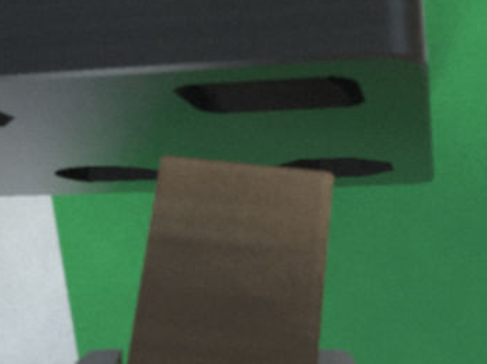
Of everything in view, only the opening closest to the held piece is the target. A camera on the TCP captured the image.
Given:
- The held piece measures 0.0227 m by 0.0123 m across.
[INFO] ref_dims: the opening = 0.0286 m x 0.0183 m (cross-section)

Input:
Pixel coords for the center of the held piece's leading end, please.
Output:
(249, 169)
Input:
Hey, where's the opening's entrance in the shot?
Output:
(271, 96)
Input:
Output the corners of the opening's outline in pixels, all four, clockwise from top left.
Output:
(164, 85), (355, 74), (368, 106), (203, 114)
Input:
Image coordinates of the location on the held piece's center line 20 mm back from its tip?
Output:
(229, 327)
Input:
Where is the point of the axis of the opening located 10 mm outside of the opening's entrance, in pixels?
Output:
(271, 160)
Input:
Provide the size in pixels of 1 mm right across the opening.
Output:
6.3
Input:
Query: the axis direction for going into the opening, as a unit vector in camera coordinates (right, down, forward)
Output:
[0.00, -0.93, 0.36]
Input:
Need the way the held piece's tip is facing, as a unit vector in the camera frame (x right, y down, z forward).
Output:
[0.10, -0.94, 0.34]
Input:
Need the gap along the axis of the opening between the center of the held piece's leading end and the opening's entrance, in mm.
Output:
13.1 mm
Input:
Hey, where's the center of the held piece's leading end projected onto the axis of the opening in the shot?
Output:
(270, 180)
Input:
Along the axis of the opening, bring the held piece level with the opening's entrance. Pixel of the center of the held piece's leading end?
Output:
(251, 78)
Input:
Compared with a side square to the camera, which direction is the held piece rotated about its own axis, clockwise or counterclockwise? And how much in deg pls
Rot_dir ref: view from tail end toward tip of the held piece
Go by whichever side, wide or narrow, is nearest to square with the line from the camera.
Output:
Counterclockwise, 4.8°
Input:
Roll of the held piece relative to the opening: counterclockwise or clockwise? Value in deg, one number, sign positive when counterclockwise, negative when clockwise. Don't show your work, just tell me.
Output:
-11.1
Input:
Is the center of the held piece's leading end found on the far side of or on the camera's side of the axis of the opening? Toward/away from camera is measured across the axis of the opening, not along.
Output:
Camera's side
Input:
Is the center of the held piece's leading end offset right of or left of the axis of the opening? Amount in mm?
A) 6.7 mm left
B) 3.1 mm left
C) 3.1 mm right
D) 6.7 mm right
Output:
B
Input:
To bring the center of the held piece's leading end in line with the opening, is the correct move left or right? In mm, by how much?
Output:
Right, 3.1 mm
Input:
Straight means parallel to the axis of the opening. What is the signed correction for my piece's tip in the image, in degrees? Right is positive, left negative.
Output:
-5.8°
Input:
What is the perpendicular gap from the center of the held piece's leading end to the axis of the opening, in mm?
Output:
10.3 mm
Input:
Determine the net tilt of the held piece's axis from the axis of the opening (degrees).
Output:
6.0°
